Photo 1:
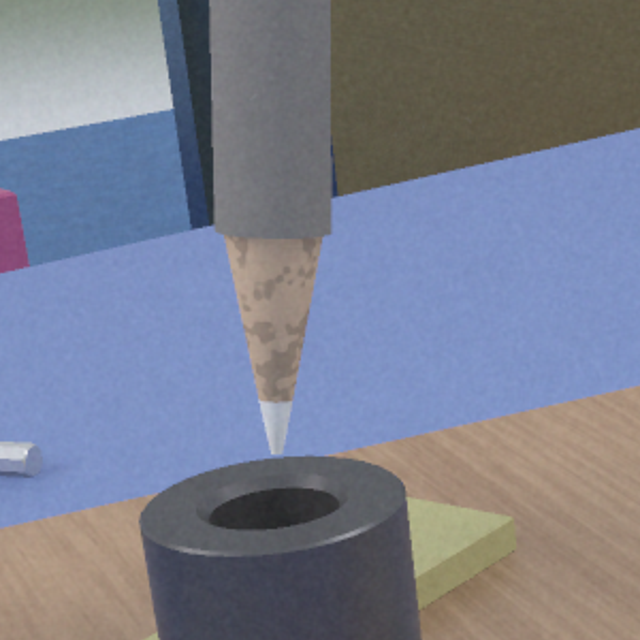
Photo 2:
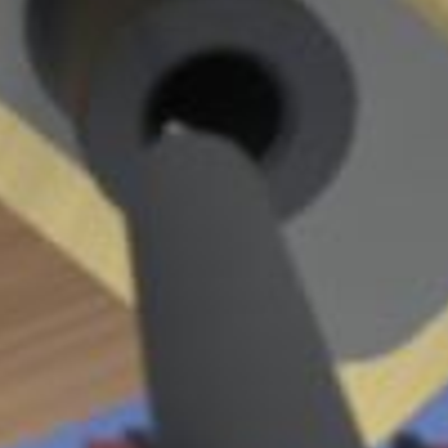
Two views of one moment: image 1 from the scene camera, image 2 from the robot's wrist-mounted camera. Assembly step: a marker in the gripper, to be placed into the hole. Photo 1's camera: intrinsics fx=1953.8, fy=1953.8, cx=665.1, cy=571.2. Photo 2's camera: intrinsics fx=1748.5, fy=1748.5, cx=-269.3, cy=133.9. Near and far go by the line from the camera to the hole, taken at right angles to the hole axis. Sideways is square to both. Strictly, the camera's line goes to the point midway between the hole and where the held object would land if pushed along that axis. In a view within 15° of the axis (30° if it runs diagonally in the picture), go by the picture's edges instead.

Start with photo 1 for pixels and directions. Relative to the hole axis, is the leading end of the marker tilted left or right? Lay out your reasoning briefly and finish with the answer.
Leading end at (276, 453)
50 mm back along its center line: (270, 33)
If it were straight, that would be at (220, 38)
The difference has a component of 51.1 px right
At about 8.86 px/mm, that's 51.1 / 8.86 = 5.8 mm
Its back end leans asin(5.8 / 50) = 7° that way, so its leading end points left
So: Left

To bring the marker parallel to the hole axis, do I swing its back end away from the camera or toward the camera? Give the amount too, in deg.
Toward, 6°

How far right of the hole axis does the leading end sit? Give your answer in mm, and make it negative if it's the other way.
1.2

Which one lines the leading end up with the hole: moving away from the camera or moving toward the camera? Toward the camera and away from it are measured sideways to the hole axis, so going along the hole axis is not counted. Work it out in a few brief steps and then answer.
Photo 1: leading end at (276, 453), hole at (273, 501)
Photo 2: leading end at (173, 129), hole at (218, 119)
Let g be the gap along the axis, d the offset away from photo 1's camera, and s the offset to the right in photo 1
s ≈ 1.2 mm
In photo 1 it looks 5.8 mm out along the axis: 0.94 g + 0.35 d = 5.8
In photo 2 it looks -4.8 mm across the axis (right is positive): -0.91 d + 0.42 s = -4.8
Solving: g = 4.0 mm, d = 5.8 mm
So: Toward

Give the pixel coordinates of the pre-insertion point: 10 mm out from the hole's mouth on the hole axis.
(262, 423)

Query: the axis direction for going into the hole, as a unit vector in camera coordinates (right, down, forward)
[0.05, 0.91, 0.40]

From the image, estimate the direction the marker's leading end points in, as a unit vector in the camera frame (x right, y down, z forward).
[-0.04, 0.96, 0.27]

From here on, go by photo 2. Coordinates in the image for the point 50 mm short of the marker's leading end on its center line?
(211, 275)

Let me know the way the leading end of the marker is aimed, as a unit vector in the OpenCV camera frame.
[0.17, -0.26, 0.95]

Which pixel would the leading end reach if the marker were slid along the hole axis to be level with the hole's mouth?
(167, 117)

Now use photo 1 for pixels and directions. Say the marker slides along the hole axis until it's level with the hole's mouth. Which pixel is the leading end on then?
(280, 483)

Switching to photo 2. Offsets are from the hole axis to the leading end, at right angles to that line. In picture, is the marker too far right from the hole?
No
